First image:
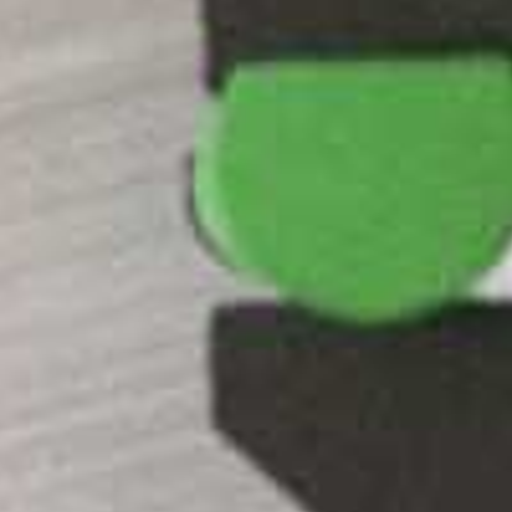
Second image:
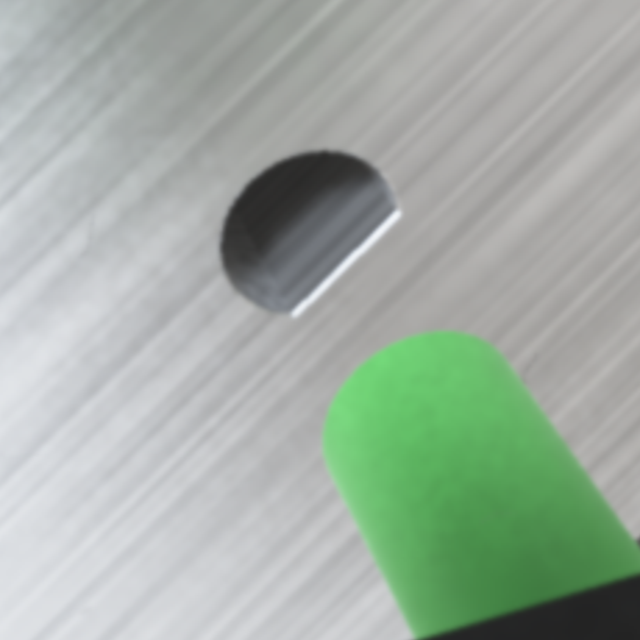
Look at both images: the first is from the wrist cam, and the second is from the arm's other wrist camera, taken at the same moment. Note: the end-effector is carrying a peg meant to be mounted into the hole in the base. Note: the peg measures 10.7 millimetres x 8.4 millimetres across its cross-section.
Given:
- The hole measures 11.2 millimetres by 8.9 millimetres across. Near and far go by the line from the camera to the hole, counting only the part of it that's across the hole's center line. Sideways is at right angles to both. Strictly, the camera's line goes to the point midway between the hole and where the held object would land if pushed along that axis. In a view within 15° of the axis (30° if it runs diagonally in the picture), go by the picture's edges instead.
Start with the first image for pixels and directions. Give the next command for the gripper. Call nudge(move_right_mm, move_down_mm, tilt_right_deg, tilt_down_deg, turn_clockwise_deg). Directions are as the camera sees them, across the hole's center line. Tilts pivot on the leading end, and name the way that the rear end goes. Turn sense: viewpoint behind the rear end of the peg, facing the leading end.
nudge(-0.1, -0.1, 0, 0, -13)
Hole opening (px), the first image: (278, 185)
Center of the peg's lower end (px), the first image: (296, 181)
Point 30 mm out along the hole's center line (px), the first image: (305, 175)
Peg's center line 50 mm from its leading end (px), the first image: (369, 157)
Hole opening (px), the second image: (311, 235)
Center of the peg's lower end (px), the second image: (420, 417)
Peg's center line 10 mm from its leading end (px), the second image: (492, 536)
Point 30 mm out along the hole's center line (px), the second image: (496, 540)
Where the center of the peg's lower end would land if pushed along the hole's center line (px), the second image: (309, 234)
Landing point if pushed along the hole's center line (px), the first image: (280, 187)
